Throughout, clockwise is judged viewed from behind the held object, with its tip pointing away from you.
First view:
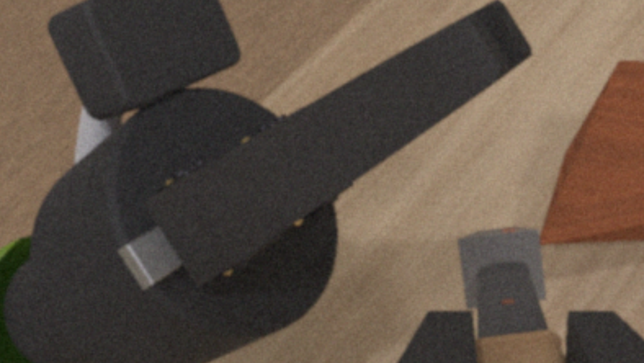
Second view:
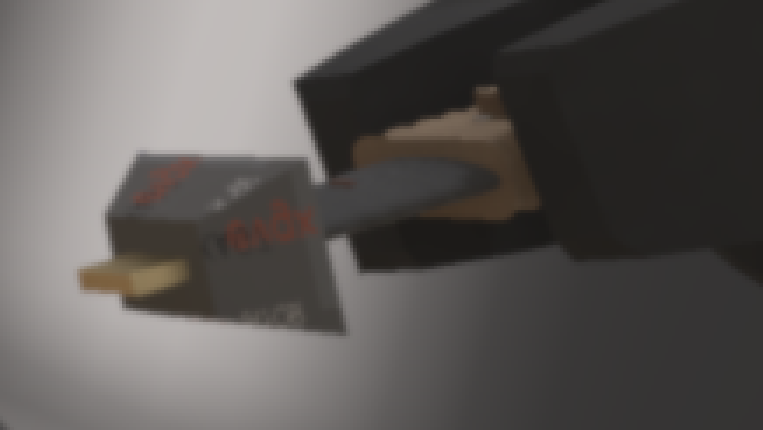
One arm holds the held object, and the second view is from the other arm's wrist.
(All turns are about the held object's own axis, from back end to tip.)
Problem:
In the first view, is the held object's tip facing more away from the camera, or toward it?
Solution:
away
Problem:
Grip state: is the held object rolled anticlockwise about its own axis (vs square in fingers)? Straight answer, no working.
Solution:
yes
